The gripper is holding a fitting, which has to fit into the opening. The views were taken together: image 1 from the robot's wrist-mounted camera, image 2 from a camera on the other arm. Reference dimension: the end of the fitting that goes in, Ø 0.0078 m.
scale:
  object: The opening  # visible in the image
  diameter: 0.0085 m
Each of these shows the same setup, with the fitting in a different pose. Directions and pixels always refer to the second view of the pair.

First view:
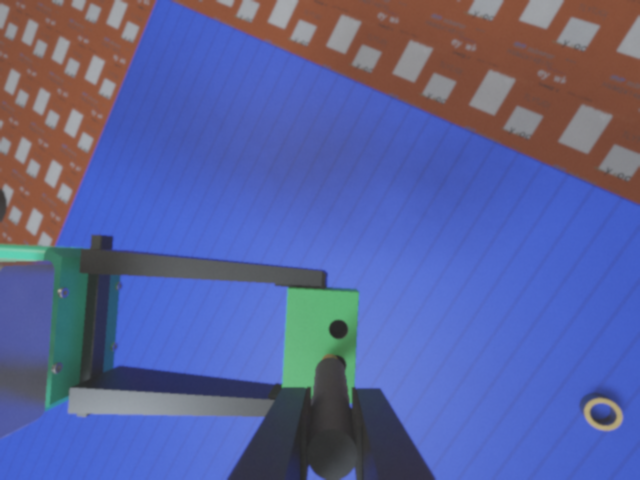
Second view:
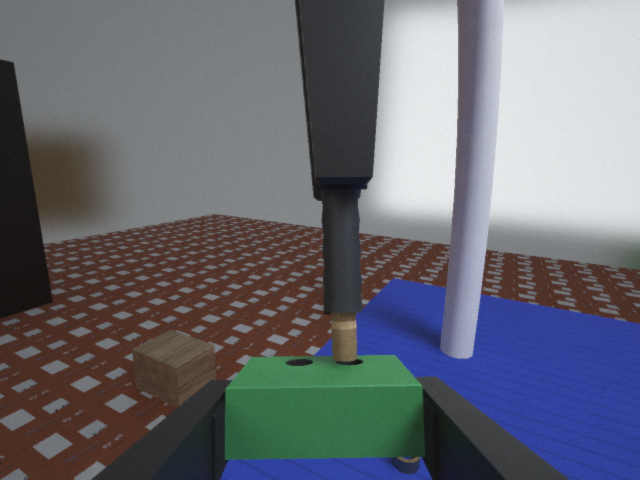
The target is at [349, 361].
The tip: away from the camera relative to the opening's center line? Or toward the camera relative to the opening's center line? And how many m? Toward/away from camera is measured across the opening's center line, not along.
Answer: 0.0032 m toward
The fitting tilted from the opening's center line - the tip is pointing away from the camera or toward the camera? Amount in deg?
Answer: 0 degrees
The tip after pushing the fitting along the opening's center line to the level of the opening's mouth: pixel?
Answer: [345, 364]

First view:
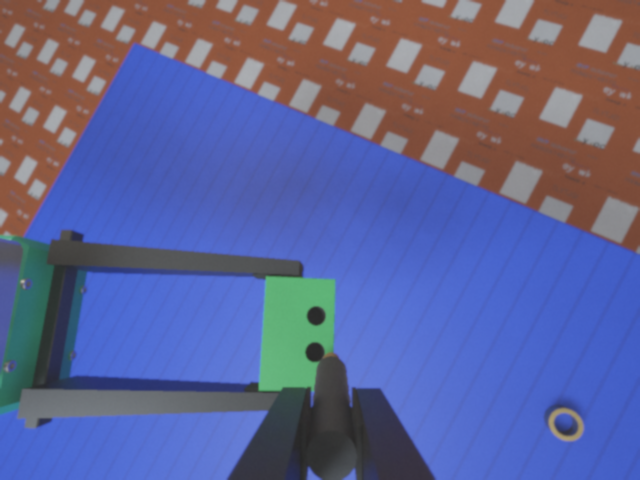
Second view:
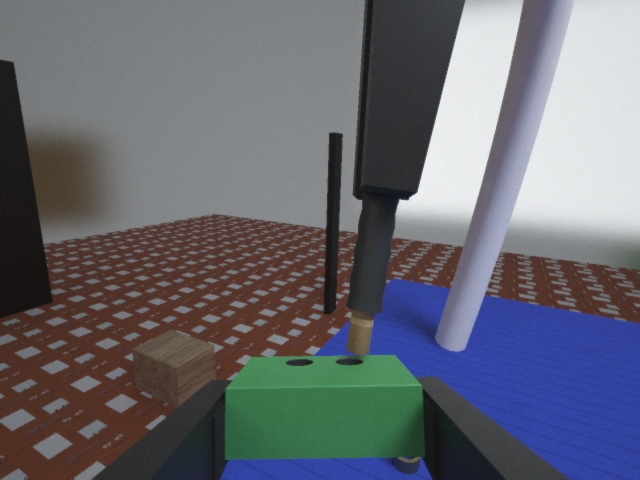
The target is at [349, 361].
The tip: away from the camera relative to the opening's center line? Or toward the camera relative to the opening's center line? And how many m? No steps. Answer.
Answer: 0.0075 m away
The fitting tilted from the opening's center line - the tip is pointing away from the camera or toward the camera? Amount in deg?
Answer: 5 degrees away
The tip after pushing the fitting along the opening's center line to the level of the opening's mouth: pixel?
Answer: [357, 356]

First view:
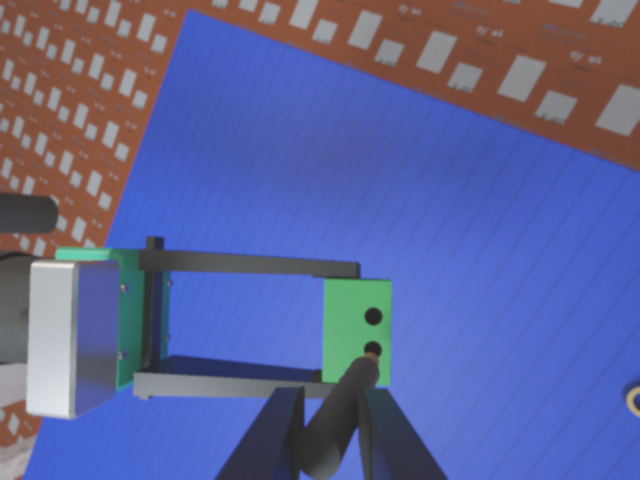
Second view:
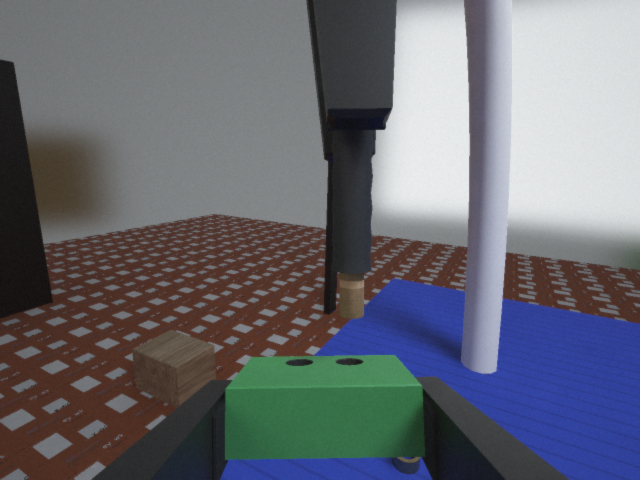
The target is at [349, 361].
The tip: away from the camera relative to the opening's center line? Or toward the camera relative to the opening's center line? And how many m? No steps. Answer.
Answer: 0.0015 m toward
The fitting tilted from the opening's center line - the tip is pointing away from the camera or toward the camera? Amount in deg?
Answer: 12 degrees away
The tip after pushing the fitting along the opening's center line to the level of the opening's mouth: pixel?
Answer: [352, 362]
